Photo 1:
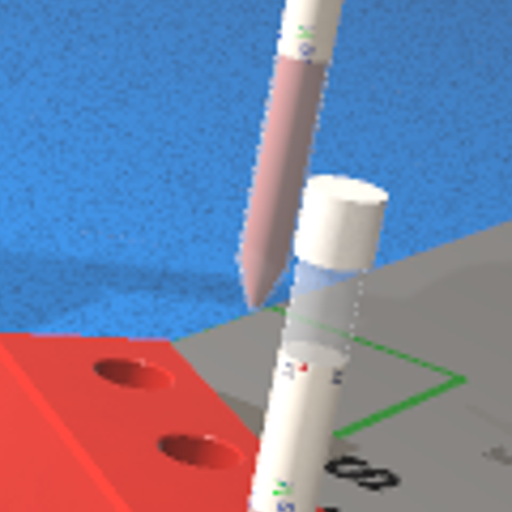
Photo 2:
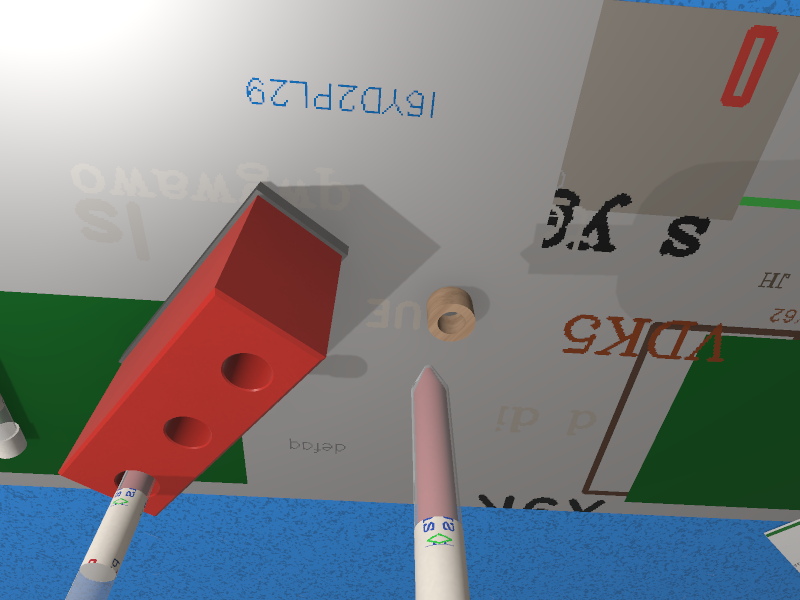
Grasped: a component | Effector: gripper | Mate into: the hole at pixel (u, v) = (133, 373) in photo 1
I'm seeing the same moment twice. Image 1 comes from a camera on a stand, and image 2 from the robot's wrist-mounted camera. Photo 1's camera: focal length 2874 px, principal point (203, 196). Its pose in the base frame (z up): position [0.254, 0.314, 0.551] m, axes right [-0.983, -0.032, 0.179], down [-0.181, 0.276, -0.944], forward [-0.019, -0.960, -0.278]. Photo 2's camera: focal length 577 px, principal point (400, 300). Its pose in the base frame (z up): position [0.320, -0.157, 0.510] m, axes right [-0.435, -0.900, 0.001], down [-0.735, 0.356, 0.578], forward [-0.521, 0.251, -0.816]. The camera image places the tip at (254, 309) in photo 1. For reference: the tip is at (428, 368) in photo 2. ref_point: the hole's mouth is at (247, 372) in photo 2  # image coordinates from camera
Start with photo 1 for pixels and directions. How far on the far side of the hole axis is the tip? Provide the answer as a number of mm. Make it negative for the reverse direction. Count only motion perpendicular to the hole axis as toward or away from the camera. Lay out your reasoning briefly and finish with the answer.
Photo 1: tip at (254, 309), hole at (133, 373)
Photo 2: tip at (428, 368), hole at (247, 372)
Let g be the gap along the axis, d the offset away from photo 1's camera, and s the offset to the right in photo 1
s ≈ 16.3 mm
In photo 1 it looks 13.6 mm out along the axis: 0.94 g + 0.34 d - 0.01 s = 13.6
In photo 2 it looks -12.1 mm out along the axis: 0.7 g - 0.51 d + 0.5 s = -12.1
Solving: g = 0.2 mm, d = 40.0 mm
Answer: +40.0
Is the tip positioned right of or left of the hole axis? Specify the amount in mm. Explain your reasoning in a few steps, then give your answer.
Tip at (254, 309), hole at (133, 373)
Gap along the axis ≈ 0.1 mm
Pushed straight in, it lands at (254, 309)
Its miss has a component of 106.0 px right
Scale that way ≈ 6.52 px/mm
Offset = 106.0 / 6.52 = 16.3 mm
Answer: Right, 16.3 mm
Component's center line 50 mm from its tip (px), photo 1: (313, 8)
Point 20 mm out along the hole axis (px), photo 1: (157, 245)
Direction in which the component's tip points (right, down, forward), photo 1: [-0.18, 0.94, 0.28]
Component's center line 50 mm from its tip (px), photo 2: (441, 571)
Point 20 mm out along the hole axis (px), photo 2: (226, 437)
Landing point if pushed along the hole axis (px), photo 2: (428, 367)
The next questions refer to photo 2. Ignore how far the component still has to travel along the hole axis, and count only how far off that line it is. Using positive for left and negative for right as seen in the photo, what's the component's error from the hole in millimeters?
-42.3 mm
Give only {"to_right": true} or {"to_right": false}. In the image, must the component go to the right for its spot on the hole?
{"to_right": false}
